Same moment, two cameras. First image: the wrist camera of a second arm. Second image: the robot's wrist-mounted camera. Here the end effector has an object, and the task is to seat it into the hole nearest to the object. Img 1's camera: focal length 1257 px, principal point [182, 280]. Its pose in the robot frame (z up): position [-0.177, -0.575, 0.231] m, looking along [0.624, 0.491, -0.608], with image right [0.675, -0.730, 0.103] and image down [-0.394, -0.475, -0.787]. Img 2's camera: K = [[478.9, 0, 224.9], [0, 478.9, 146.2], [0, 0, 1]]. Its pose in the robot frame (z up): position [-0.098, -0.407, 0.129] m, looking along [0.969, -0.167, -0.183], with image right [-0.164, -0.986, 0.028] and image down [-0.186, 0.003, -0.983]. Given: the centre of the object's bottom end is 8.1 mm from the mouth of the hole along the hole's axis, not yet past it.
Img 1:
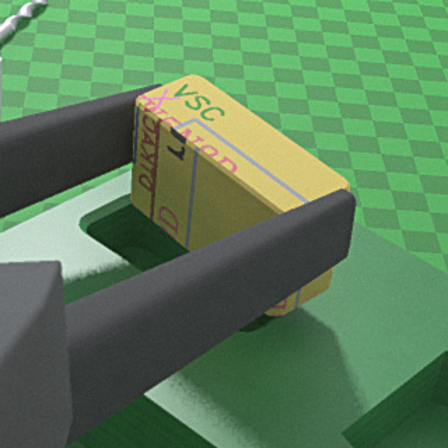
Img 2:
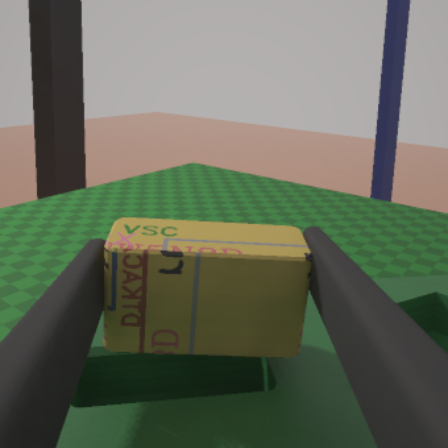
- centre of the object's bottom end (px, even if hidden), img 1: [226, 241]
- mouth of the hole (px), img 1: [188, 258]
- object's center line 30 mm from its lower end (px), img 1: [239, 145]
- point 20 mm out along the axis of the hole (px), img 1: [196, 193]
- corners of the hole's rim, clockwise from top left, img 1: [79, 223], [138, 193], [302, 294], [244, 331]
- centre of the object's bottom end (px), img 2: [202, 332]
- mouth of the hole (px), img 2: [175, 367]
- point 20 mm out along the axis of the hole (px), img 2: [175, 304]
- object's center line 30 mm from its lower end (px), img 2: [209, 241]
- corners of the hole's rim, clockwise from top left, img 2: [78, 351], [261, 338], [280, 384], [66, 403]
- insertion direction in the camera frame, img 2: [-0.03, 0.98, 0.18]
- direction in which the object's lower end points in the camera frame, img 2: [-0.08, 0.96, 0.26]
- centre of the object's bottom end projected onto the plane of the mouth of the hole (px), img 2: [202, 356]
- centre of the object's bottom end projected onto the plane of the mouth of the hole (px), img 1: [223, 267]

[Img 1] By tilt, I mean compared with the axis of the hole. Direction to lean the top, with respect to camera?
Away from the camera.

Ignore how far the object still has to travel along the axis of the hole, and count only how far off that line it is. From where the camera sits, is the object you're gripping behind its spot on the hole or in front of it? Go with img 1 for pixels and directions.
In front

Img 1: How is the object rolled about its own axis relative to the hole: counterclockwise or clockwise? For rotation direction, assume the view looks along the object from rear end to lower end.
clockwise

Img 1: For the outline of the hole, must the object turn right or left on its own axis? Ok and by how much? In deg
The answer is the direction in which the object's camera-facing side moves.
right, 6°
